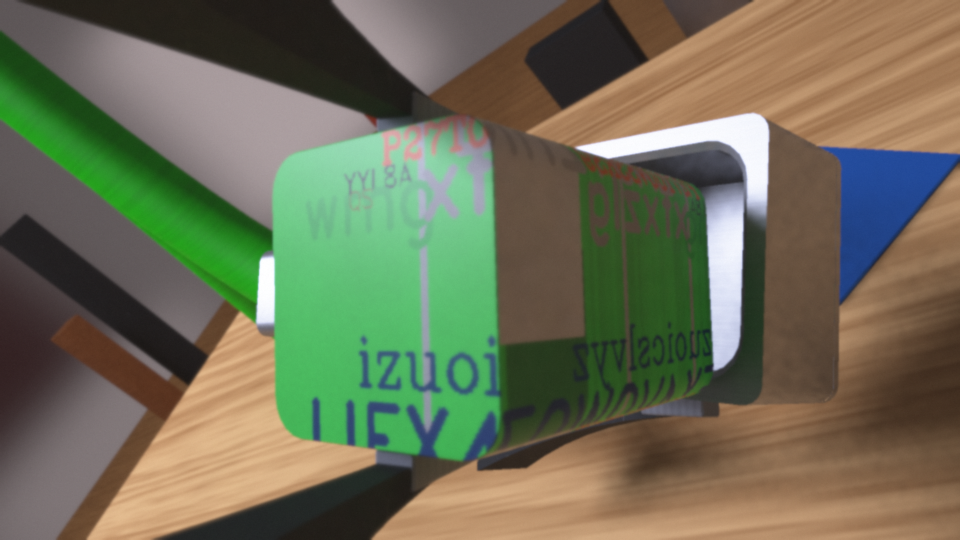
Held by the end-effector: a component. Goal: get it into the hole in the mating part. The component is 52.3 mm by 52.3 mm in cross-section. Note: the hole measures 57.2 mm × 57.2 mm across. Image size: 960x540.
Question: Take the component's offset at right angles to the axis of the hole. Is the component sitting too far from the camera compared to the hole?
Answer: No
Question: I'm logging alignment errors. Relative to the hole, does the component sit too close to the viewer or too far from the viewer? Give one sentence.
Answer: It sits too close to the viewer.
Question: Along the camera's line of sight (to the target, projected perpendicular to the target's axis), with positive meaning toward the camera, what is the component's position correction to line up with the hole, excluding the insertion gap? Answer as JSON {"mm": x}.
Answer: {"mm": -1.8}
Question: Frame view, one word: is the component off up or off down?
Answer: down
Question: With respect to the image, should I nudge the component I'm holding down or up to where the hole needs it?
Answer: up
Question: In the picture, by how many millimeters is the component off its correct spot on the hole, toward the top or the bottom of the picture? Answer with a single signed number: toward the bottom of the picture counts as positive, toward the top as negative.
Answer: +8.9 mm
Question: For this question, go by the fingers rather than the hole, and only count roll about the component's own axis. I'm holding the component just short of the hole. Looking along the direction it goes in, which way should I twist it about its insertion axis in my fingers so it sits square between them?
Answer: Clockwise
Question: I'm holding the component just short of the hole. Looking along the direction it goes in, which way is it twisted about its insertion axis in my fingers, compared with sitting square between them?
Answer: Counterclockwise
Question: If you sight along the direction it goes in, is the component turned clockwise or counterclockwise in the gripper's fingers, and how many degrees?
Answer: Counterclockwise, 2 degrees
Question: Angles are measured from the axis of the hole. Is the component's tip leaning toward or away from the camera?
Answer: It's leaning away from the camera.
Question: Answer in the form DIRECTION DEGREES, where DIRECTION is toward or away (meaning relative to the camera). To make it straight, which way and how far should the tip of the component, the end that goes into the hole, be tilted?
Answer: toward 11
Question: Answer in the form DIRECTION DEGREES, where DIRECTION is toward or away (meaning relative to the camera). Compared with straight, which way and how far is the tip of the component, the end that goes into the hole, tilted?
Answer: away 11
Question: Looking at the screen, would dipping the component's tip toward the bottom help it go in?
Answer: Yes
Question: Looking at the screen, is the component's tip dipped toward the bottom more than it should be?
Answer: No
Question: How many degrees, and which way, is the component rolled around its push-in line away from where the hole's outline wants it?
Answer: 2° counterclockwise.
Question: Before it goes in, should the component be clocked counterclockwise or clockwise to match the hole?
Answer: clockwise
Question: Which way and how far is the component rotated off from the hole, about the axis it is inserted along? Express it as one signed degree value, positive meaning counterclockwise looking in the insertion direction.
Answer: +2°
